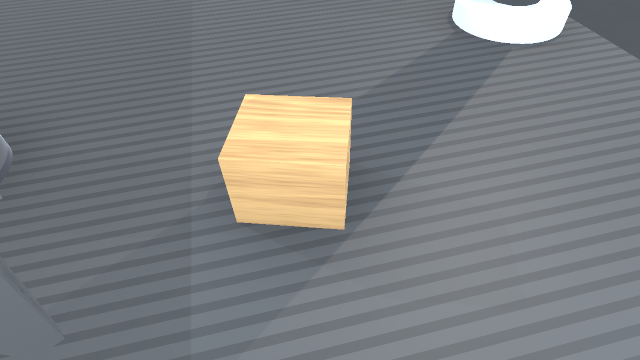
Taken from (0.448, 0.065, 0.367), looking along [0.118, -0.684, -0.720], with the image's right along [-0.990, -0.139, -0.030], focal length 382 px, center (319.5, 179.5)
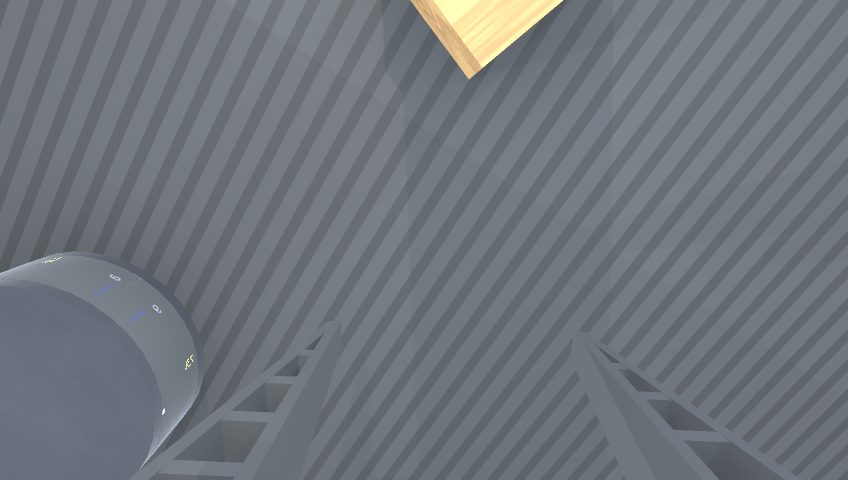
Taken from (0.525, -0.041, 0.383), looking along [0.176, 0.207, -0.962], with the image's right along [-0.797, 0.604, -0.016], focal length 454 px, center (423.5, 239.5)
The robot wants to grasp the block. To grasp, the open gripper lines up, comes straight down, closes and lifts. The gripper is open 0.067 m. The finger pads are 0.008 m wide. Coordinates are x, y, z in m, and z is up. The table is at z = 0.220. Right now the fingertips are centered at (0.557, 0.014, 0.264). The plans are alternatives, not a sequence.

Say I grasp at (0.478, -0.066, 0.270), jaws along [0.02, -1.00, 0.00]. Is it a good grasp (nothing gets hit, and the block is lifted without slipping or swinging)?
No

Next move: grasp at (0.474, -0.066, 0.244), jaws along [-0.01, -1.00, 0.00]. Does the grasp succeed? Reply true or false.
true

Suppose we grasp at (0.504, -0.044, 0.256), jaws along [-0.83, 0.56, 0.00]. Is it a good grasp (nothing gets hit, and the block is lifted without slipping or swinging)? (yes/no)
no

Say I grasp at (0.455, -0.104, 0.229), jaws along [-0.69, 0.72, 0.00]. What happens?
The fingers miss it, and close on air.

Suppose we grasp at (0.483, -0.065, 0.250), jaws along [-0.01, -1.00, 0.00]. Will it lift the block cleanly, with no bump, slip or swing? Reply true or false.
true

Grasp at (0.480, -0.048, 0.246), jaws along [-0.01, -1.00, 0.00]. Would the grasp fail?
Yes
